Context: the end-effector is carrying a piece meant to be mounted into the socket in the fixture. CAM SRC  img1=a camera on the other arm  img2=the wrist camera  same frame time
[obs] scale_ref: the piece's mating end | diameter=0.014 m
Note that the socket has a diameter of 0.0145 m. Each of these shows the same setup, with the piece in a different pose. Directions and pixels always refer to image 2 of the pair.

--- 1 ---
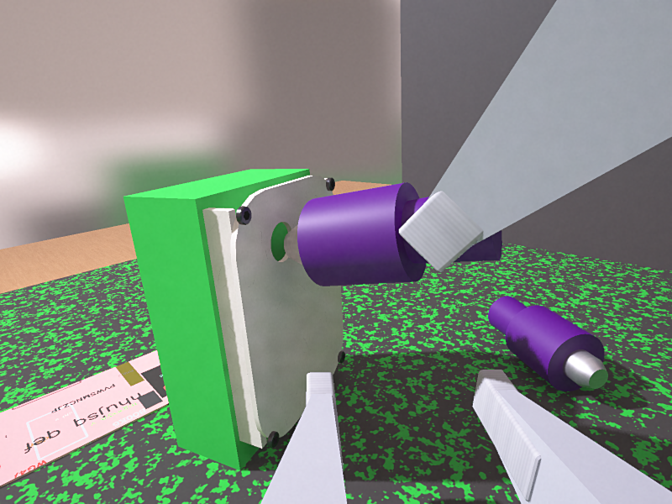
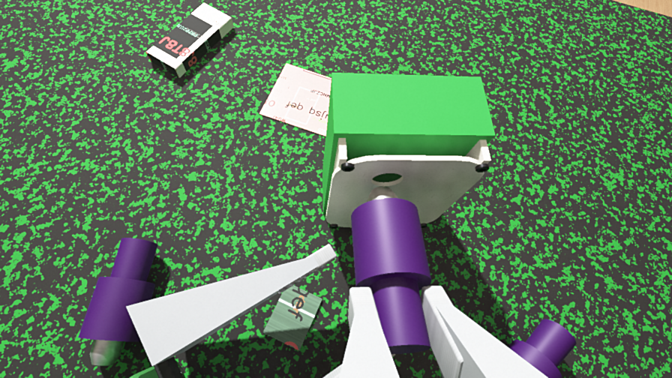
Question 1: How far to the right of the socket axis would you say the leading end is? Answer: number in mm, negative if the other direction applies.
-3.3
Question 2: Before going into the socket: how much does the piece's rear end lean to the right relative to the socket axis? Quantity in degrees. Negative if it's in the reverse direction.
2
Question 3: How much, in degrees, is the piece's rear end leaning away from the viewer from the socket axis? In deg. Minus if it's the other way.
-10
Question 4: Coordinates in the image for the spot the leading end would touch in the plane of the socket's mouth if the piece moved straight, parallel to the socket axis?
(379, 179)

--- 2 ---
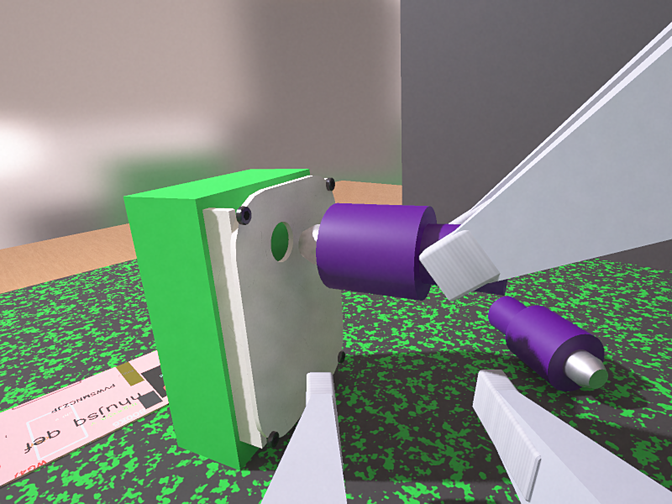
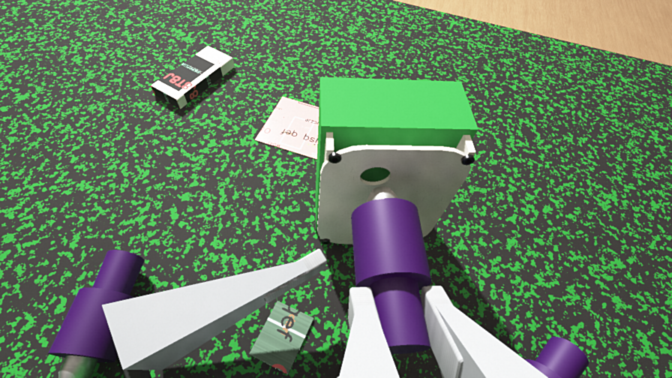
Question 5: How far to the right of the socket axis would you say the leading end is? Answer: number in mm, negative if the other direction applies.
1.8
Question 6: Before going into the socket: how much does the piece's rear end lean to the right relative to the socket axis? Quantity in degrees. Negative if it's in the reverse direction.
0
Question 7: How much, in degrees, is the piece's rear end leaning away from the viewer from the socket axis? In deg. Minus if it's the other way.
0
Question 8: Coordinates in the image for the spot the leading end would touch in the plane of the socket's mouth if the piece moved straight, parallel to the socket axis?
(379, 177)

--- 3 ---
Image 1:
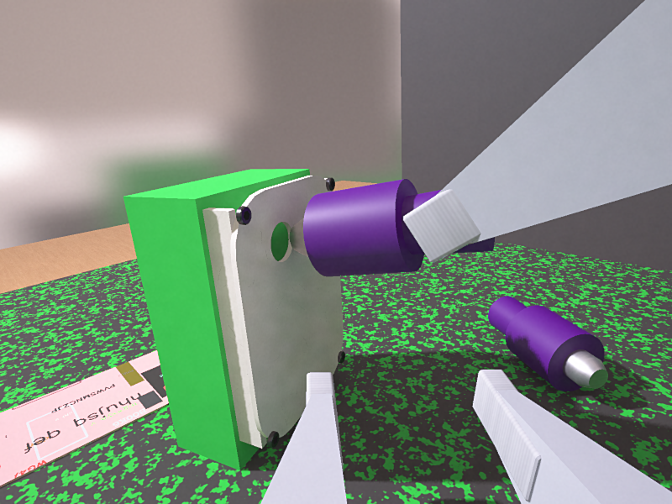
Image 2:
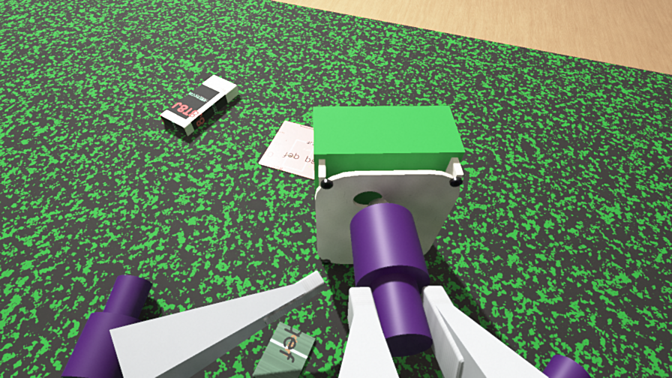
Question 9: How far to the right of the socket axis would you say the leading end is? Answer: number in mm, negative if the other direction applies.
4.5
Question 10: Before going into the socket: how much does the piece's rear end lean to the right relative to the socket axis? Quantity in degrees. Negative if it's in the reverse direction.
2
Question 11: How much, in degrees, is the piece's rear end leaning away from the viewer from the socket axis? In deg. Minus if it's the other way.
-9
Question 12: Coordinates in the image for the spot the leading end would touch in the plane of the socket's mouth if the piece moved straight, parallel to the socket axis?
(377, 199)

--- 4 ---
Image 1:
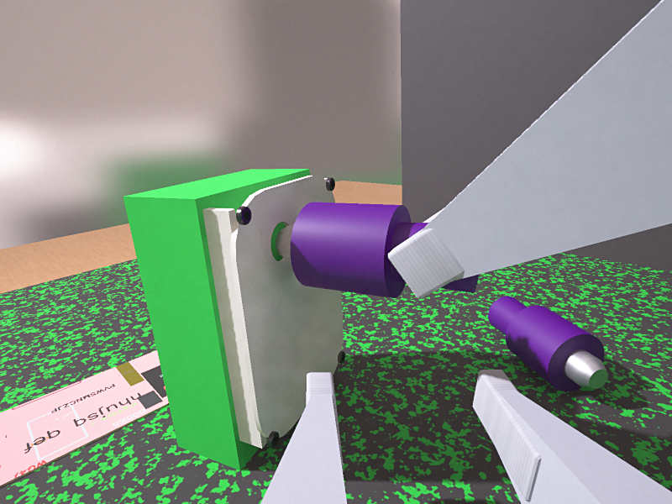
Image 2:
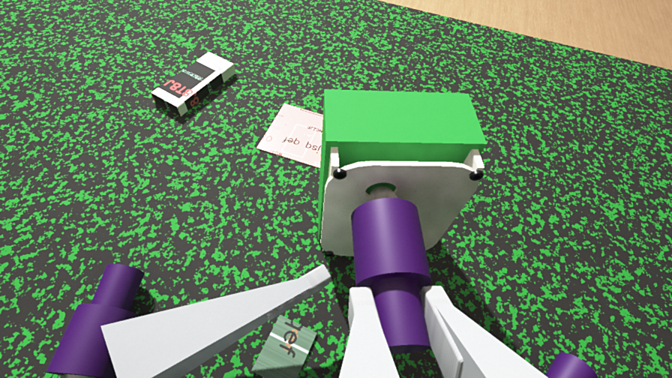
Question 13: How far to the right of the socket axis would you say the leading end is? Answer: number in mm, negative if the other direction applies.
0.0
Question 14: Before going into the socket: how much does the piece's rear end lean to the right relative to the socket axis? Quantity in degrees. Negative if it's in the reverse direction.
0
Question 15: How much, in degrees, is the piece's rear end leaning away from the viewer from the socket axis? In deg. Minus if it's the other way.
0
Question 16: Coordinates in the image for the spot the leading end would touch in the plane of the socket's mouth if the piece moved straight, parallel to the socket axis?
(381, 191)

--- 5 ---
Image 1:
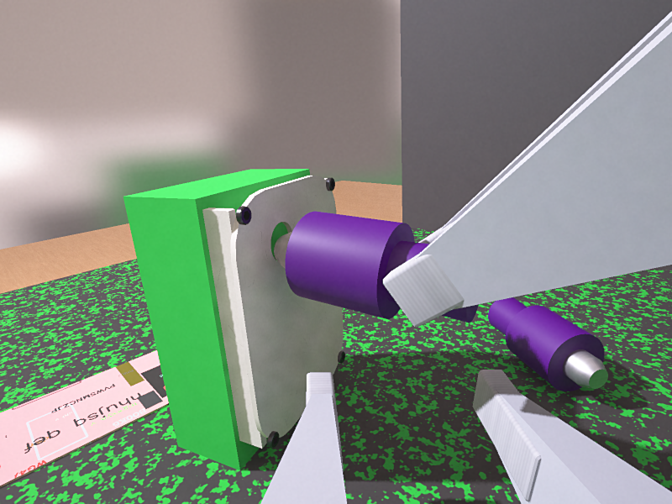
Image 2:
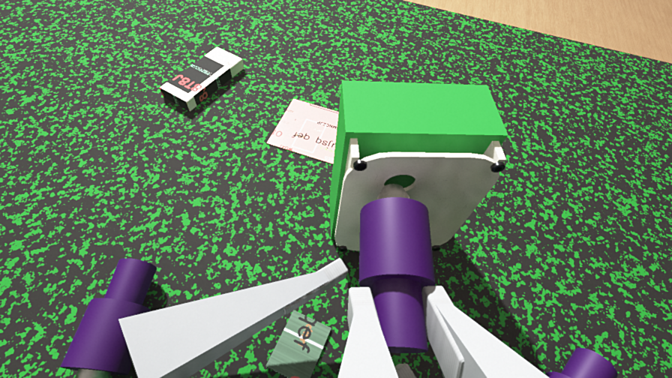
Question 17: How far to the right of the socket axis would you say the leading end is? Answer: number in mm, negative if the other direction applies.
-3.5
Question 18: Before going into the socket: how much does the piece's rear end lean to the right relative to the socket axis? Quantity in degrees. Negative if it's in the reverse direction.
-6
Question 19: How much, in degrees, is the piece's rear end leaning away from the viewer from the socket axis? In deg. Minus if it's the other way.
2
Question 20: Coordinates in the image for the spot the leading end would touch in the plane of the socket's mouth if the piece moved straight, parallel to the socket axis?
(392, 185)
